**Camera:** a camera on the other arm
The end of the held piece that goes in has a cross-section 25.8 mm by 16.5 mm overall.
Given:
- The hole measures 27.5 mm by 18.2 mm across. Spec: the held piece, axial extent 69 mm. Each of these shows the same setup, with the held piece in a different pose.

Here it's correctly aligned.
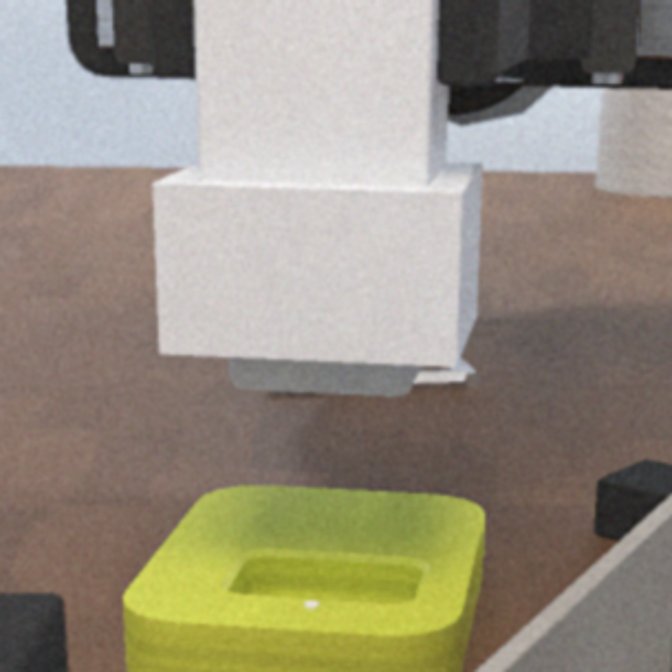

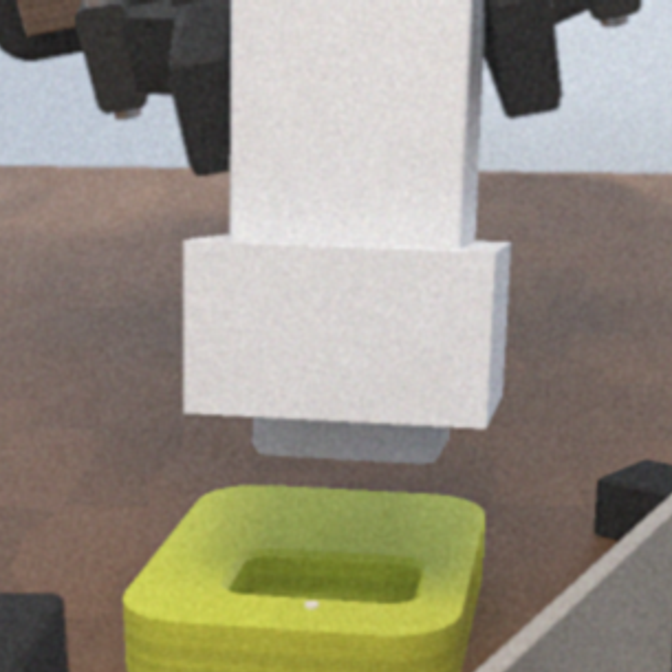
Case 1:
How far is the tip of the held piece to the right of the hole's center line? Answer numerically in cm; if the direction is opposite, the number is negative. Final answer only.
0.35
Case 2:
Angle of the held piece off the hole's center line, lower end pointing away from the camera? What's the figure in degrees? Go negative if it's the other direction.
-7
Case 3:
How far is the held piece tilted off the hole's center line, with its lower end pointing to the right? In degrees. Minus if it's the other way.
-1
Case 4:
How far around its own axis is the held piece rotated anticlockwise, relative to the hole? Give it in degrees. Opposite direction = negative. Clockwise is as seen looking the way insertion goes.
0
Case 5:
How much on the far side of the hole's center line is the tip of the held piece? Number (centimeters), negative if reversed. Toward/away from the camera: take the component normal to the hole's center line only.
-0.70
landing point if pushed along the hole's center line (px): (350, 591)
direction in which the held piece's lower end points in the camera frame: [-0.03, 0.96, 0.28]
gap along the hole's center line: 2.12 cm

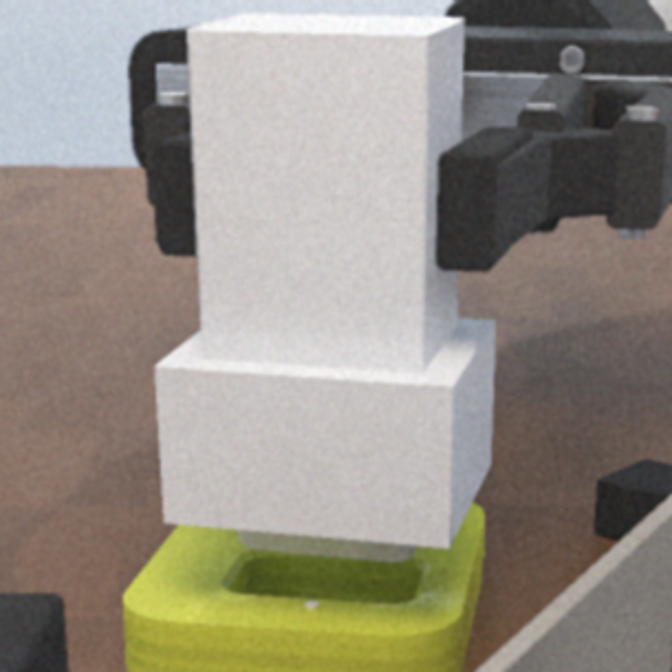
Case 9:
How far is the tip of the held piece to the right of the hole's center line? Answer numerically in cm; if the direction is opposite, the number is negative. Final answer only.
0.13
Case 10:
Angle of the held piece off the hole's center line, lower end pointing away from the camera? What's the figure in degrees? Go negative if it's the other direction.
3
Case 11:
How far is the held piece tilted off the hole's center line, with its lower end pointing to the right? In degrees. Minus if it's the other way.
1
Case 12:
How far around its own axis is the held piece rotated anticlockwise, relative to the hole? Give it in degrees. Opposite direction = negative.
-5
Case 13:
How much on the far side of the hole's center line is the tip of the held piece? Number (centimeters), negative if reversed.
-0.50
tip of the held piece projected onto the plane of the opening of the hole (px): (335, 586)
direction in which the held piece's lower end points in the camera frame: [0.00, 0.90, 0.43]
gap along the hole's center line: 0.80 cm
